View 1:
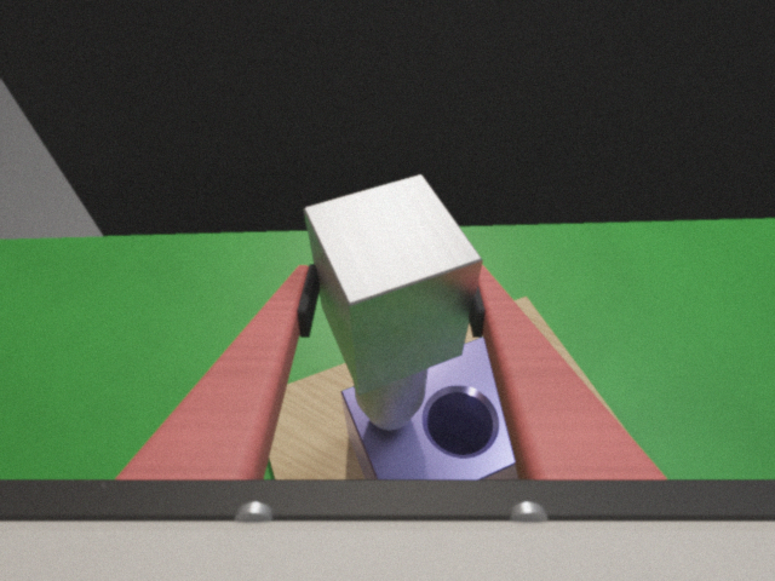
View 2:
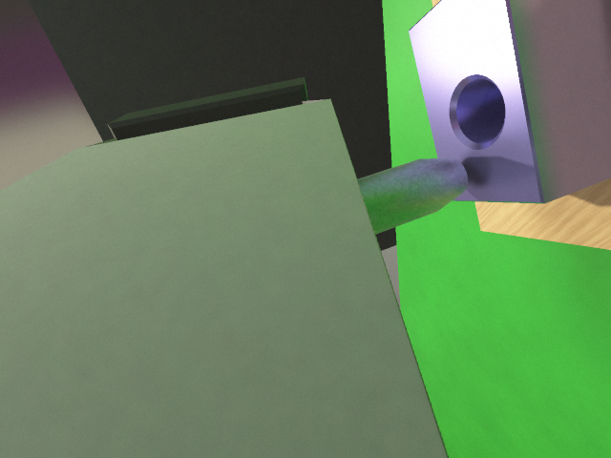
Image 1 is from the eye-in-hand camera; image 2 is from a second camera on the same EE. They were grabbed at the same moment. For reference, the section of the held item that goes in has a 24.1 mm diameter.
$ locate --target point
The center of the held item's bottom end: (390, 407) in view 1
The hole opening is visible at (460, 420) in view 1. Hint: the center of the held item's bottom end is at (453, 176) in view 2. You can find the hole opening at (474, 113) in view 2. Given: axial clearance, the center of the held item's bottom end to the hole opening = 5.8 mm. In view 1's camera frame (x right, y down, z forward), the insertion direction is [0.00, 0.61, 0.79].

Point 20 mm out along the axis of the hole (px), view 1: (467, 395)
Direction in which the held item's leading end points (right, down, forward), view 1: [0.00, 0.61, 0.79]
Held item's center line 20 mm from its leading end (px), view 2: (414, 190)
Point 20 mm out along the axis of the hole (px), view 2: (430, 127)
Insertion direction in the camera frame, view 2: [0.93, -0.32, 0.18]
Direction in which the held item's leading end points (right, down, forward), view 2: [0.93, -0.32, 0.18]
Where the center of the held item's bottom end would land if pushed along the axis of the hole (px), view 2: (464, 172)
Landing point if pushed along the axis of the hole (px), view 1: (390, 414)
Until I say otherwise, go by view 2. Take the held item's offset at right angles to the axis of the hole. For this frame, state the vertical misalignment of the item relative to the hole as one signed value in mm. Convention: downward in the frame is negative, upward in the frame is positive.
-22 mm
